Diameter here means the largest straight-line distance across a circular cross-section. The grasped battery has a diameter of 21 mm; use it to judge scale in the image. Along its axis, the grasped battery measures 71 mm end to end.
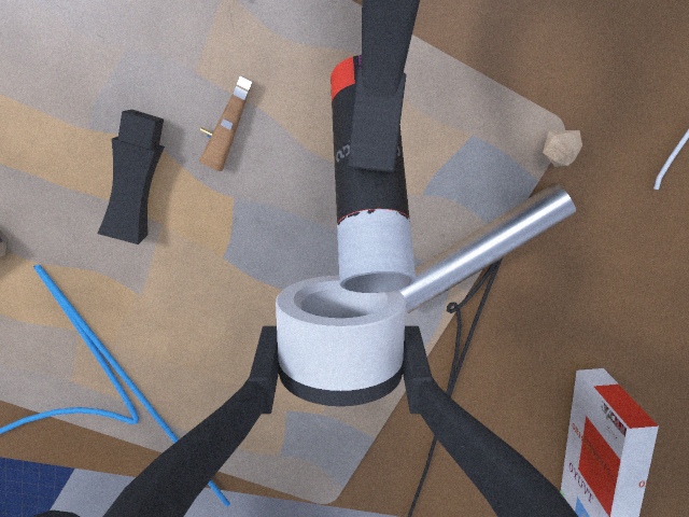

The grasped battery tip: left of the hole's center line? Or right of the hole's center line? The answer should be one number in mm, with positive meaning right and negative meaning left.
+10.5
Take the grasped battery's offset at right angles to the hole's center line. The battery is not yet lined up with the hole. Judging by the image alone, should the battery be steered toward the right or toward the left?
Toward the left
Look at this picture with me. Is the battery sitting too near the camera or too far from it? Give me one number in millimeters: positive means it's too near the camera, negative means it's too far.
+6.2 mm
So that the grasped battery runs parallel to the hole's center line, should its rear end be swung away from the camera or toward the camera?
Toward
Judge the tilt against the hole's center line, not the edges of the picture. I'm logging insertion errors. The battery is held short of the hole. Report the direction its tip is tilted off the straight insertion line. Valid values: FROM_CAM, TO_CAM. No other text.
TO_CAM
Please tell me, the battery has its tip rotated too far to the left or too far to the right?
Too far to the right.
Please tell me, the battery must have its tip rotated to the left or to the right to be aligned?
To the left.
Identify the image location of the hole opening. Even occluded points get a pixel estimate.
(340,297)
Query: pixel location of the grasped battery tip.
(377,283)
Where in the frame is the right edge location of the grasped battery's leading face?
(415,281)
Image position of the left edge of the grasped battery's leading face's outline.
(339,285)
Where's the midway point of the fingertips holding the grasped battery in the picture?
(370,164)
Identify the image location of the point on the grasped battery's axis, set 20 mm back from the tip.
(372,217)
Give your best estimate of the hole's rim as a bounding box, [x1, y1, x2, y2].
[300, 282, 380, 314]
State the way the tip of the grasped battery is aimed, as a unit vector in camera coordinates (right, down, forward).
[0.04, 0.94, -0.34]
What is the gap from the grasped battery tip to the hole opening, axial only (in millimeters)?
7.0
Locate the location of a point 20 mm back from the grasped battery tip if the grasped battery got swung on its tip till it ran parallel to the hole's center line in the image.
(379,212)
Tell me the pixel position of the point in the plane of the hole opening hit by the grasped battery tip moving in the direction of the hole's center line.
(377,306)
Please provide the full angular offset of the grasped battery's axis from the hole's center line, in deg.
38
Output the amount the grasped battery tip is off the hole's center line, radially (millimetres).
12.2
